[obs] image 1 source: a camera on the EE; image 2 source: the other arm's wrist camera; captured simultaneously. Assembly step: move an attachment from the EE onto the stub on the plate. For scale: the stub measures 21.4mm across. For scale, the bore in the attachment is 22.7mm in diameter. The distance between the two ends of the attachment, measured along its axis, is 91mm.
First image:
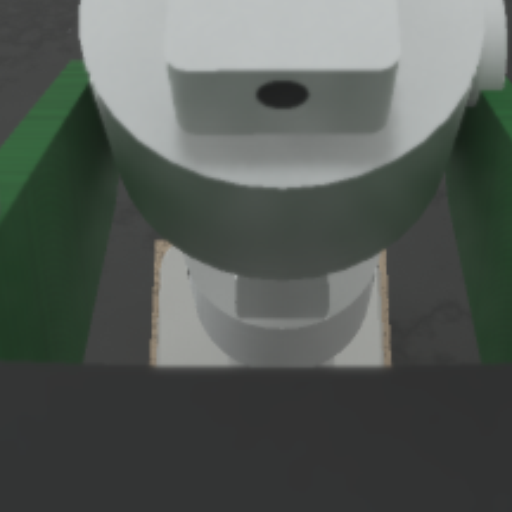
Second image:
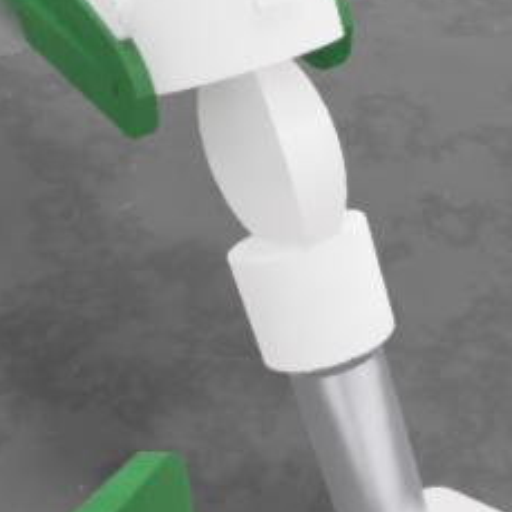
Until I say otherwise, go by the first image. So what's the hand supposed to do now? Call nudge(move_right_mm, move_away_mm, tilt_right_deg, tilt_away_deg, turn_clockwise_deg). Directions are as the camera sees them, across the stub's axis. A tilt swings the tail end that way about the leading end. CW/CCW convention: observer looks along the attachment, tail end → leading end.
nudge(0.0, 0.0, 0, 0, 0)
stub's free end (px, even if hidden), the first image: (281, 295)
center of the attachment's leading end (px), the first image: (281, 288)
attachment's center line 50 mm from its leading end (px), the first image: (281, 147)
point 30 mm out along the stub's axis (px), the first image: (281, 225)
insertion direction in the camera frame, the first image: [0.00, 0.49, 0.87]
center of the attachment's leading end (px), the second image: (329, 341)
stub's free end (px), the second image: (334, 356)
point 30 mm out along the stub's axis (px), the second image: (291, 222)
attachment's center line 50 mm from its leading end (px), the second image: (253, 101)
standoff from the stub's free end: 3.6 mm
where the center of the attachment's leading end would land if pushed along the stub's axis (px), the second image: (334, 356)
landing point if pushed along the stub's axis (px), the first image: (281, 295)
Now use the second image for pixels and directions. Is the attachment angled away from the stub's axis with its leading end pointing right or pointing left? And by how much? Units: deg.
0°
